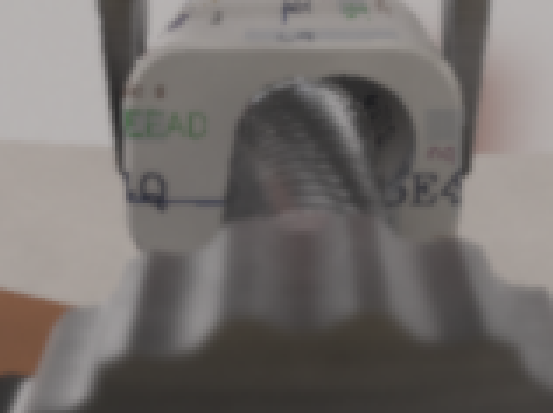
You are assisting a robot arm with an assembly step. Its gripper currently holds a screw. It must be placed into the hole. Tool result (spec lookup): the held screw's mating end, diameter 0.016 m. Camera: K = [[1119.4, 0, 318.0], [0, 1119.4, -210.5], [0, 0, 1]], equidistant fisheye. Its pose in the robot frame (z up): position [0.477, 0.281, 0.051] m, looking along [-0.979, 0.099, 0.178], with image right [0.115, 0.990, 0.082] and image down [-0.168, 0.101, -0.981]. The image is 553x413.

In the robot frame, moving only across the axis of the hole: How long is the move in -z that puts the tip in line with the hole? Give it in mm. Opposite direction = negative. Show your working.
Move right ≈ 4.5 mm, along [0.11, 0.98, 0.14]
Move away from the camera ≈ 1.1 mm, along [-0.11, 0.15, -0.98]
z: 4.5 × 0.14 + 1.1 × -0.98 = -0.4 mm
Final answer: 0.4

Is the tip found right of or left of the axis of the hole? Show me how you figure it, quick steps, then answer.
Tip at (303, 140), hole at (343, 145)
Gap along the axis ≈ 1.0 mm
Pushed straight in, it lands at (303, 138)
Its miss has a component of 39.8 px left
Scale that way ≈ 8.87 px/mm
Offset = 39.8 / 8.87 = 4.5 mm
Final answer: Left

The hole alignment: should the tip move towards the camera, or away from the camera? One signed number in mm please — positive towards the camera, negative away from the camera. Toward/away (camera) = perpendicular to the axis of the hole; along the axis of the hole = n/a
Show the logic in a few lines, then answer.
Tip at (303, 140), hole at (343, 145)
Gap along the axis ≈ 1.0 mm
Pushed straight in, it lands at (303, 138)
Its miss has a component of 9.5 px towards the camera
Scale that way ≈ 8.43 px/mm
Offset = 9.5 / 8.43 = 1.1 mm
Final answer: -1.1

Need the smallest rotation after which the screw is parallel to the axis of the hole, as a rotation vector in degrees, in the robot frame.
[-1, -7, -1]

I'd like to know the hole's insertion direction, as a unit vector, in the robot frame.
[-0.99, 0.09, 0.12]

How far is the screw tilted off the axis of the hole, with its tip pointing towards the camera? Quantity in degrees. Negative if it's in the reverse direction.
7
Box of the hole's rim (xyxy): [271, 74, 416, 213]
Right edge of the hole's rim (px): (417, 140)
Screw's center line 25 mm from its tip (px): (307, 239)
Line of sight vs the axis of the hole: 15°
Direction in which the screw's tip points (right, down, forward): [-0.03, -0.07, 1.00]
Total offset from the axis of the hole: 4.6 mm
